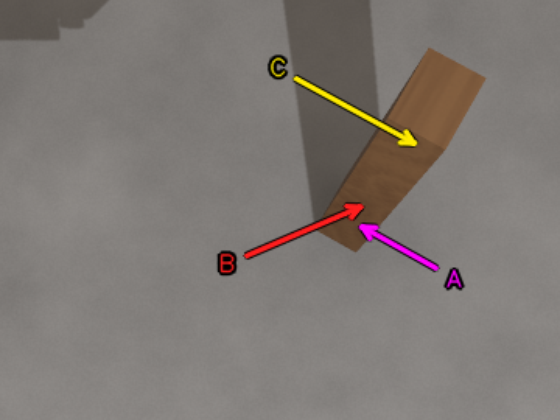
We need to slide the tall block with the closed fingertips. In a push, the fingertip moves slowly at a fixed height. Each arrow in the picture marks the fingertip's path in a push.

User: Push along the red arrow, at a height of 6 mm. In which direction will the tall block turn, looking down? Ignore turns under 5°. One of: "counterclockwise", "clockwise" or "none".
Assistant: none

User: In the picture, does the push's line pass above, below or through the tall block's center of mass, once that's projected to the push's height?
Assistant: Through it

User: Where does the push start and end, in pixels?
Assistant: From (246, 255) to (360, 207)
